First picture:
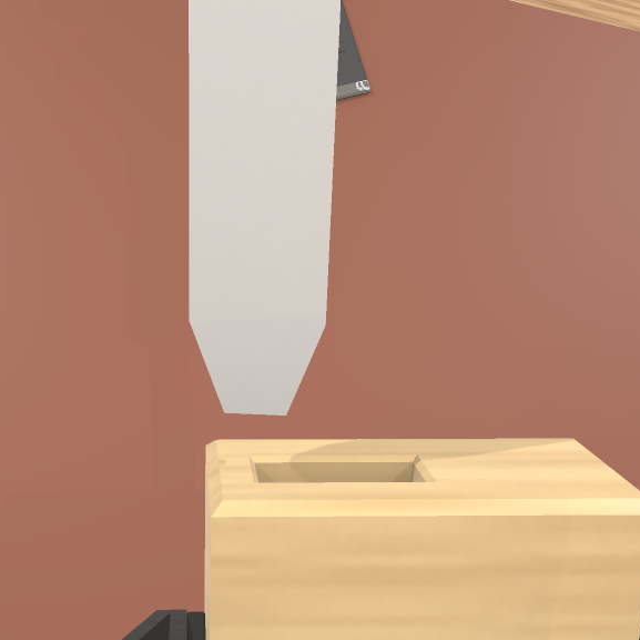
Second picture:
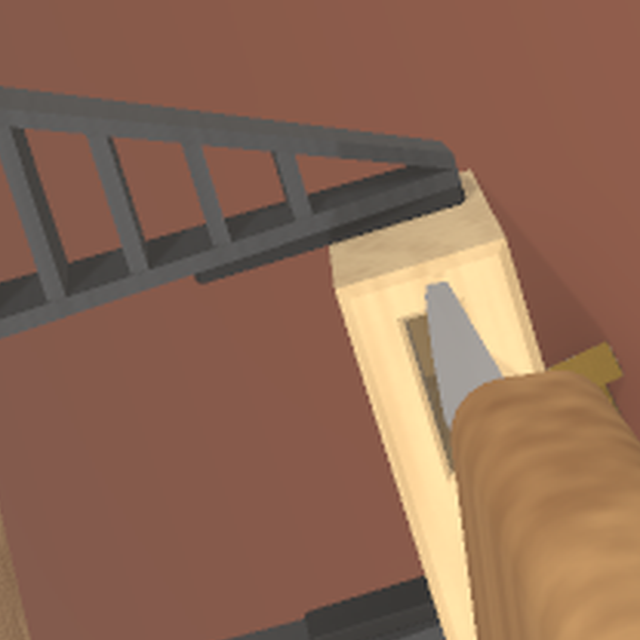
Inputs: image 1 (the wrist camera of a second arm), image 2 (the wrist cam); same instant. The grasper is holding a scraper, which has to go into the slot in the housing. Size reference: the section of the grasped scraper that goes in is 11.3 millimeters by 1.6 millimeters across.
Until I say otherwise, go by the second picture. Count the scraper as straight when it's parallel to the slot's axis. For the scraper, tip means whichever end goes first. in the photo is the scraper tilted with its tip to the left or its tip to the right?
left

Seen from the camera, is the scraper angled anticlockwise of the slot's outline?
No

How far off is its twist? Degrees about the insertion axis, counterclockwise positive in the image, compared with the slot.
-9

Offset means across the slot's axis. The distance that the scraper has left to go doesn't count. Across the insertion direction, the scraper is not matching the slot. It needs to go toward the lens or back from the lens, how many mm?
Back from the lens, 7.6 mm.

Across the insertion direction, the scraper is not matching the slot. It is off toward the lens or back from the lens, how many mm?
Toward the lens, 7.6 mm.
